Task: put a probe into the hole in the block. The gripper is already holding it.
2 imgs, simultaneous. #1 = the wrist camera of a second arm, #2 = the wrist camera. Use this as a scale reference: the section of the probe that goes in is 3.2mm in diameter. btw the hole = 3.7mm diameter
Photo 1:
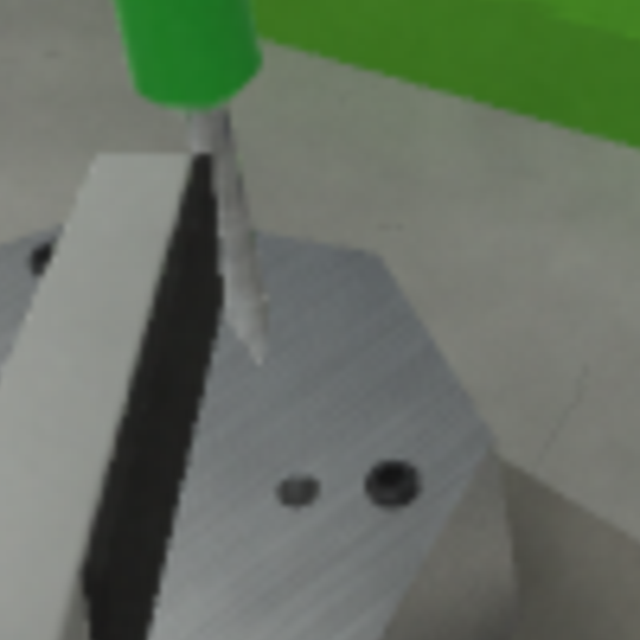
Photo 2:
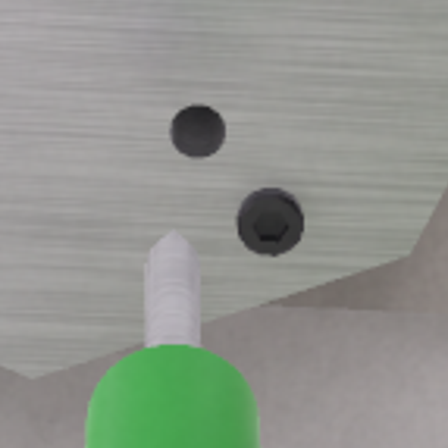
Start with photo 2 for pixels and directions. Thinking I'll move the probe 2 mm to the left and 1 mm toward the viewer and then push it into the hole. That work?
No. That move goes the wrong way. Shift the probe 2 mm to the right and 1 mm toward the viewer. Then slide it straight in.
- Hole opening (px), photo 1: (298, 491)
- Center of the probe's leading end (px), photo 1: (259, 361)
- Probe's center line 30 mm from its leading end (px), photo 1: (191, 41)
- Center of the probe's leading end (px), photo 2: (173, 233)
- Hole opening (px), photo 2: (197, 131)
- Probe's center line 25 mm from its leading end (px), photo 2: (173, 402)
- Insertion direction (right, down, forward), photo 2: [0.00, -0.47, 0.89]
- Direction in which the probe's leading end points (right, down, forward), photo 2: [0.00, -0.47, 0.89]
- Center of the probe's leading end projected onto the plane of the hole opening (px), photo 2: (173, 144)
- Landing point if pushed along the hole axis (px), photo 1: (292, 507)
